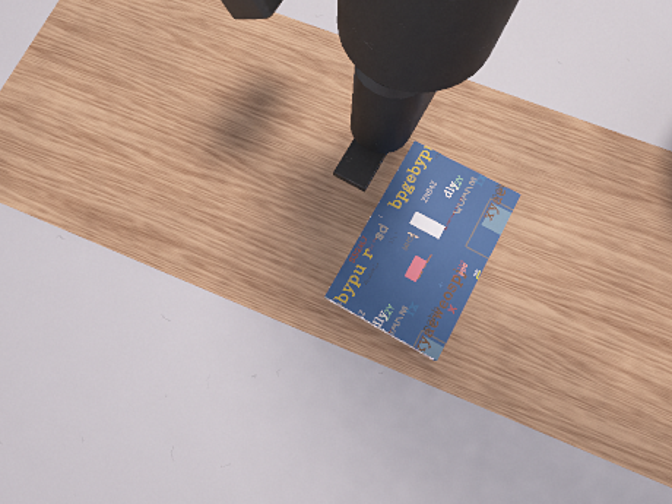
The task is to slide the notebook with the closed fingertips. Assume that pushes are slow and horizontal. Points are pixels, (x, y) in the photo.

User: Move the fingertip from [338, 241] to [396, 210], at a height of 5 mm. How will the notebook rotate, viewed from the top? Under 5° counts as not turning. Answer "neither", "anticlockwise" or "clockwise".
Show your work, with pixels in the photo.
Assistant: In the photo, it goes mostly right.
The center of mass is at [423, 246].
The push's line passes above the center of mass.
Pushing right, above the center of mass, turns it clockwise.
Answer: clockwise
